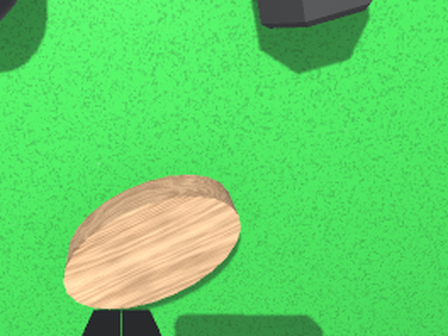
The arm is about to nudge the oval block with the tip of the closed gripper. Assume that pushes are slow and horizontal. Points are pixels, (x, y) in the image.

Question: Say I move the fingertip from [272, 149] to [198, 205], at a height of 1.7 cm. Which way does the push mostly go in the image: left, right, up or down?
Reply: left

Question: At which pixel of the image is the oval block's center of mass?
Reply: [149, 242]

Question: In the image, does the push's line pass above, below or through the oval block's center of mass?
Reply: Through it

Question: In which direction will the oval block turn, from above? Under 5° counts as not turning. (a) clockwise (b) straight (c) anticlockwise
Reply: b
